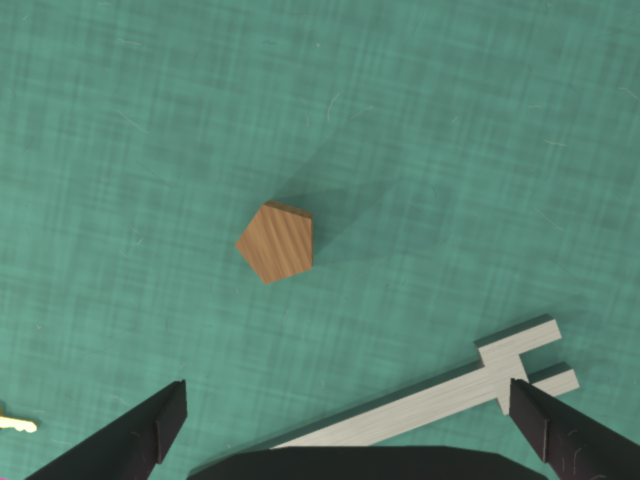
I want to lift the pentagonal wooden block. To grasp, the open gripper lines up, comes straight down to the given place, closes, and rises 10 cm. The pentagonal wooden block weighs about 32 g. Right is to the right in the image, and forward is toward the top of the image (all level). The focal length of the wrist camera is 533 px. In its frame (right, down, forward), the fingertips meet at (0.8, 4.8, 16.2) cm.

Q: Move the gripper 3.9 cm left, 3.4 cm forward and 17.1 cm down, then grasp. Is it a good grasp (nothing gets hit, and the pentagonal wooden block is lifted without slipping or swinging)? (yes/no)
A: yes
